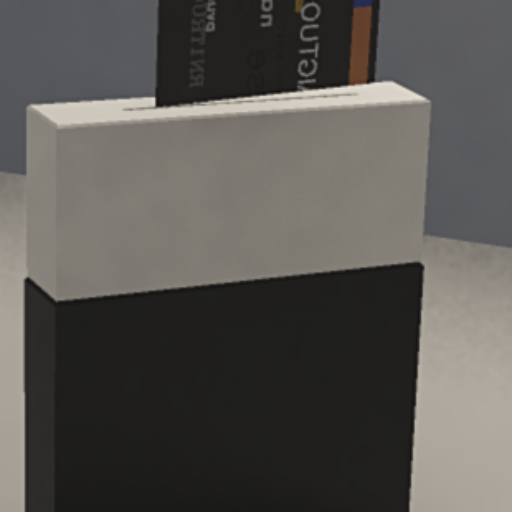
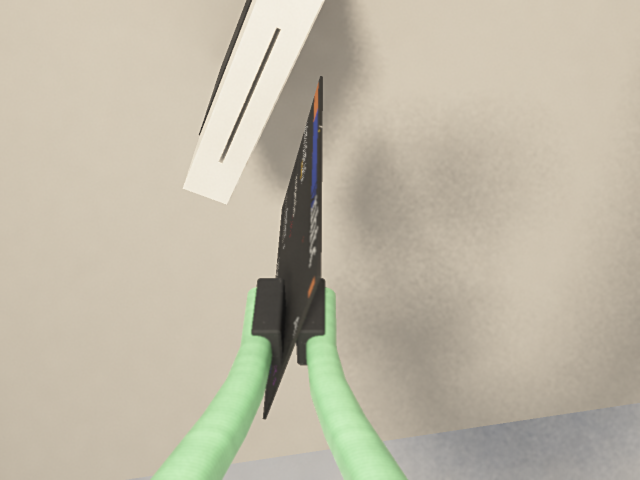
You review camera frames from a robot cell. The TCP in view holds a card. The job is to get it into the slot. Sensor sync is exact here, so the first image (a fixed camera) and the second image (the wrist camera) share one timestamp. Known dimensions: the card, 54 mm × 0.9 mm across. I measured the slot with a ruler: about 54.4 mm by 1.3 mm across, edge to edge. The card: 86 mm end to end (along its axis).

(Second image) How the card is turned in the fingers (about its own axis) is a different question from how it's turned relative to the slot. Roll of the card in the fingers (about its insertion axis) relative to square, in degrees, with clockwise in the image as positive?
15.5°
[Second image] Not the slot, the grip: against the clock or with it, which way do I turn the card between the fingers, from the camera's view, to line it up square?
against
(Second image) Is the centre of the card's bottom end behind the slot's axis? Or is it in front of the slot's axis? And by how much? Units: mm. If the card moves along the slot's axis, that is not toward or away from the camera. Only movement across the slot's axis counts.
Behind, 9.8 mm
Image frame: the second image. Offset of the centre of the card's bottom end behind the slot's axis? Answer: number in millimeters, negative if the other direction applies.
+9.8
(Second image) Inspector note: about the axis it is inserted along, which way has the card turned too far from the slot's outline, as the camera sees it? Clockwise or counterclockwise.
counterclockwise
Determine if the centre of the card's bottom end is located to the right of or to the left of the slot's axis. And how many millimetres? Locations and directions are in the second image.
Right, 19.8 mm
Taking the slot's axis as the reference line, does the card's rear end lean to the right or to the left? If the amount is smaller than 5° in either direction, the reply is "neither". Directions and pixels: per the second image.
neither
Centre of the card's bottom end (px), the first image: x=268, y=94
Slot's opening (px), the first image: x=243, y=101
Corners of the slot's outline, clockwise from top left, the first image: x=126, y=108, x=351, y=93, x=354, y=94, x=128, y=110
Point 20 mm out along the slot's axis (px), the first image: x=246, y=8
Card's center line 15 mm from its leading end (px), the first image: x=272, y=22
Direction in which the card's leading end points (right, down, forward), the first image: [-0.08, 0.93, 0.36]
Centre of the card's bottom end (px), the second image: x=300, y=148
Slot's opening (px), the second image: x=247, y=101
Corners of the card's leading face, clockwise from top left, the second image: x=318, y=79, x=321, y=80, x=285, y=205, x=282, y=205
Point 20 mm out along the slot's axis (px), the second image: x=239, y=134
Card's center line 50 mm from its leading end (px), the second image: x=294, y=249
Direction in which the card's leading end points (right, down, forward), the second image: [0.00, -0.67, 0.75]
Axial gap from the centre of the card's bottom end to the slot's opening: 7.0 mm
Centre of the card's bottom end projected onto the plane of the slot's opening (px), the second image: x=301, y=136
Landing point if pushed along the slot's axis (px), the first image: x=267, y=128
